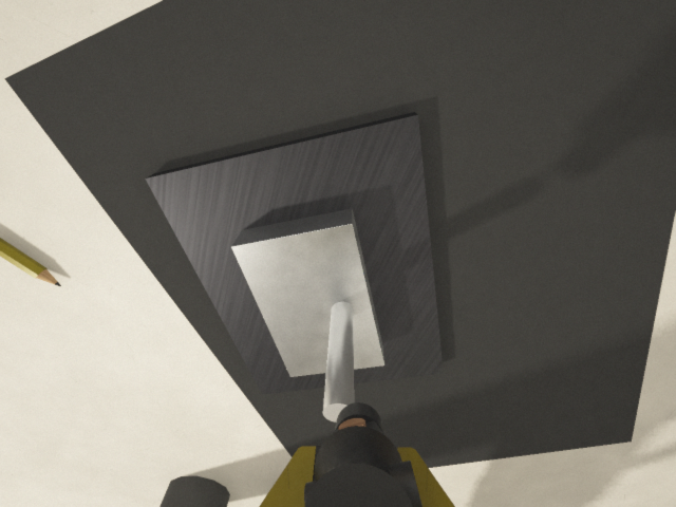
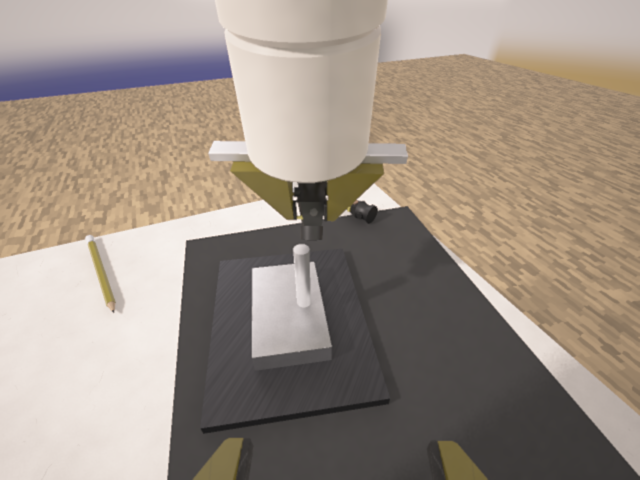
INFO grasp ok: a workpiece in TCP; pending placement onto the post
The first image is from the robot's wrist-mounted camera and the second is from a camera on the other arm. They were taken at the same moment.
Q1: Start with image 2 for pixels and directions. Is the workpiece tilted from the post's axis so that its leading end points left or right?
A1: Left
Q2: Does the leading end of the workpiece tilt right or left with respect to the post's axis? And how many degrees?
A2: Left, 2 degrees
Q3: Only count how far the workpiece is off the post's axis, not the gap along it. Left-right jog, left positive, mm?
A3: 7.5 mm
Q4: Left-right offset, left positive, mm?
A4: -7.5 mm
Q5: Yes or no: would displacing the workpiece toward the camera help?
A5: Yes
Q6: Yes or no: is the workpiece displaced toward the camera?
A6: No
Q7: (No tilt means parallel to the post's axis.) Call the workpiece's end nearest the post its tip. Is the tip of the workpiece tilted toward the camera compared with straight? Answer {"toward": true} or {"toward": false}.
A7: {"toward": true}
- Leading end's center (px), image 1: (358, 425)
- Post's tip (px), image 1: (338, 413)
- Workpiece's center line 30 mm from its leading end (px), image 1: (358, 482)
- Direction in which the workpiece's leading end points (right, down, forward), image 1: [0.07, 0.07, 1.00]
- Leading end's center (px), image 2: (311, 239)
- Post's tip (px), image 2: (301, 249)
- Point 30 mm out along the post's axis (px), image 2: (299, 214)
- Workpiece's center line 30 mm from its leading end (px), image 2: (311, 196)
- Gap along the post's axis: 0.65 cm
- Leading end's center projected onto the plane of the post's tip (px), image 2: (311, 246)
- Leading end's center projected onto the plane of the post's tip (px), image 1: (358, 408)
